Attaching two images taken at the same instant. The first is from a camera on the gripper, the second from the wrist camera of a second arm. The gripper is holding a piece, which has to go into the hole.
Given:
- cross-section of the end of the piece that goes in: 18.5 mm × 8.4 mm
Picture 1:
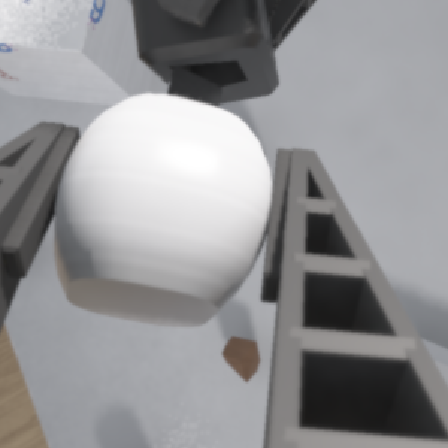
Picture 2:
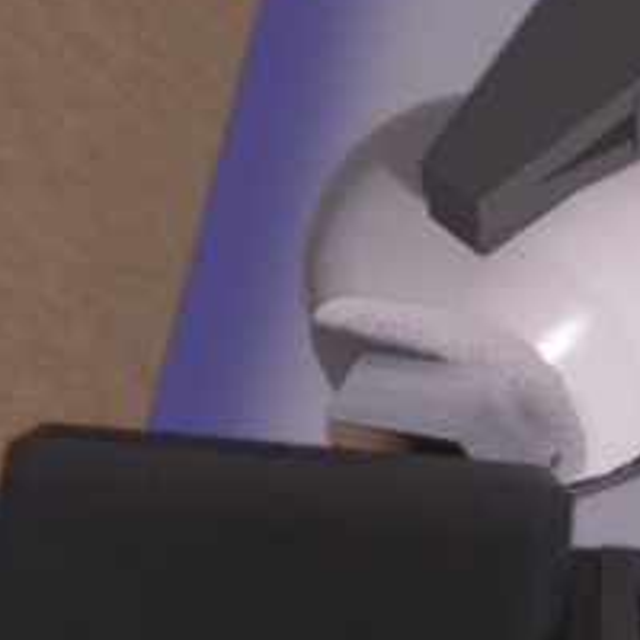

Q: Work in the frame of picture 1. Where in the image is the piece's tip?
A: (190, 97)
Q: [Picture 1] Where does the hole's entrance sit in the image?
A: (213, 76)
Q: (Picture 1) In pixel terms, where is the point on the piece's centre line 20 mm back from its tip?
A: (164, 207)
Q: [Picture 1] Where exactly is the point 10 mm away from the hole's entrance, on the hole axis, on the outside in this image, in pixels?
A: (221, 132)
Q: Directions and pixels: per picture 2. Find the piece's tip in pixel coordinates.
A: (405, 462)
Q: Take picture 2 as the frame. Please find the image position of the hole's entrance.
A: (371, 487)
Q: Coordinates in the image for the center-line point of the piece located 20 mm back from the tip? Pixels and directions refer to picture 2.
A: (510, 293)
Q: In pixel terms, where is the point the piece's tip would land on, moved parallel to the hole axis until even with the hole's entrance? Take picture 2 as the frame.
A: (400, 504)
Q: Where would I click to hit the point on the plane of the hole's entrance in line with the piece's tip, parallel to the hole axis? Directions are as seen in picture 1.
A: (187, 77)
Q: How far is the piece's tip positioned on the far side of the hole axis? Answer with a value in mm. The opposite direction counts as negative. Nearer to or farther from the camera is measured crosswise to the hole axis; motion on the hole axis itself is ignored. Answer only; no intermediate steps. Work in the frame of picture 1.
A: -1.3
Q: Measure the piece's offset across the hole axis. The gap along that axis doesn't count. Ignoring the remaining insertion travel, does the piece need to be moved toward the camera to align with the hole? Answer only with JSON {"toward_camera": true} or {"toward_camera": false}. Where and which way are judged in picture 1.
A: {"toward_camera": false}
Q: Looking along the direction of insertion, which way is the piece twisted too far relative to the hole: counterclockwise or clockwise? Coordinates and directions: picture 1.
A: clockwise
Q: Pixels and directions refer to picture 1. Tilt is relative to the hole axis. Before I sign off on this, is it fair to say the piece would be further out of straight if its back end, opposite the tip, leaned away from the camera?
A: No
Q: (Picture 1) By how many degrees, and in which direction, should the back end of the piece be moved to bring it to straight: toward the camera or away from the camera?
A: 18°, away from the camera
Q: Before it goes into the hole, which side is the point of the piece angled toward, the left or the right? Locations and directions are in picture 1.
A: It's angled toward the right.
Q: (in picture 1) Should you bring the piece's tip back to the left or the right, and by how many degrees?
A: The left, 18°
